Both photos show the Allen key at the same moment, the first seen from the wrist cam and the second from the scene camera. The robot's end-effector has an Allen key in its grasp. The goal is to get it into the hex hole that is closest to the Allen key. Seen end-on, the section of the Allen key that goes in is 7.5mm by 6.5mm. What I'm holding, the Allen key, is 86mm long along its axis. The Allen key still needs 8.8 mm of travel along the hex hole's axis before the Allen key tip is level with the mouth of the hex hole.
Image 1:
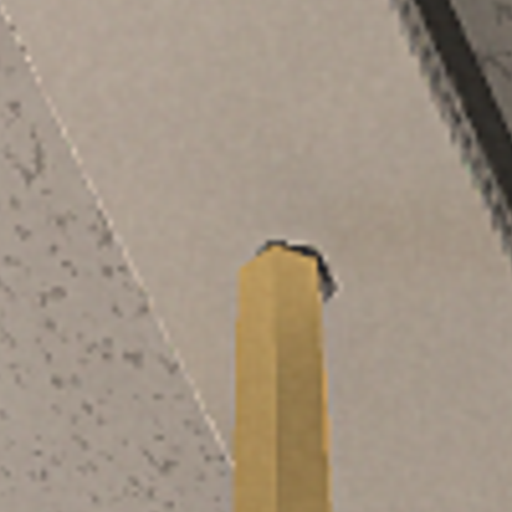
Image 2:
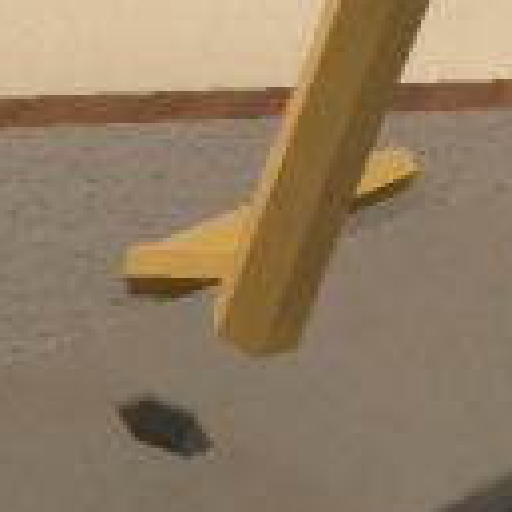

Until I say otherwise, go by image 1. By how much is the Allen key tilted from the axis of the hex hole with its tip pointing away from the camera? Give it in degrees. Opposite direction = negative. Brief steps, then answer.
If it were straight, the Allen key would be seen about 25° from end-on
It's seen about 32° from end-on
Its rear end leans 32 - 25 = 7° farther from the camera, so its tip points closer to the camera
So: -7
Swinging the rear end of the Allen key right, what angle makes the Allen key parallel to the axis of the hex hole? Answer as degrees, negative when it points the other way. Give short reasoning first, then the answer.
Tip at (280, 280)
20 mm back along its center line: (282, 431)
If it were straight, that would be at (262, 399)
The difference has a component of 24.5 px right
At about 13.82 px/mm, that's 24.5 / 13.82 = 1.8 mm
Its rear end leans asin(1.8 / 20) = 5° that way, so its tip points left
So: -5
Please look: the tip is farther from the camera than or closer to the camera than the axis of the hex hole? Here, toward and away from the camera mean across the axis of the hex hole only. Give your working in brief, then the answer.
Image 1: tip at (280, 280), hex hole at (289, 285)
Image 2: tip at (252, 333), hex hole at (167, 424)
Let g be the gap along the axis, d the offset away from image 1's camera, and s the offset to the right in image 1
s ≈ -0.8 mm
In image 1 it looks -0.2 mm out along the axis: 0.43 g + 0.9 d + 0.01 s = -0.2
In image 2 it looks 9.2 mm out along the axis: 0.88 g - 0.26 d - 0.4 s = 9.2
Solving: g = 8.8 mm, d = -4.4 mm
So: Closer
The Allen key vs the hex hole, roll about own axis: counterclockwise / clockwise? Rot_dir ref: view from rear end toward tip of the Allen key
Clockwise
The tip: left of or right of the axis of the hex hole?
Left
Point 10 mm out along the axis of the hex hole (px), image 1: (282, 337)
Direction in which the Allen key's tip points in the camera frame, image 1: [0.02, -0.36, 0.93]
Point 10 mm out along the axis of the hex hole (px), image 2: (213, 321)
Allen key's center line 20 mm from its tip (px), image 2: (328, 132)
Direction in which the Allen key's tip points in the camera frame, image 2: [-0.33, 0.83, 0.45]
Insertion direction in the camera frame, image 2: [-0.39, 0.86, 0.32]
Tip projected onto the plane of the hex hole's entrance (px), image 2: (212, 423)
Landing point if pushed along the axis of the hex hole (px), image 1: (286, 237)
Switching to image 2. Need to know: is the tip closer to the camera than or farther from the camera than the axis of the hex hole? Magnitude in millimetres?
3.1 mm farther
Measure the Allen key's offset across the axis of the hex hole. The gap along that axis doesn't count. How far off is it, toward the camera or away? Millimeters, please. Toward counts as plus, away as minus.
-3.1 mm
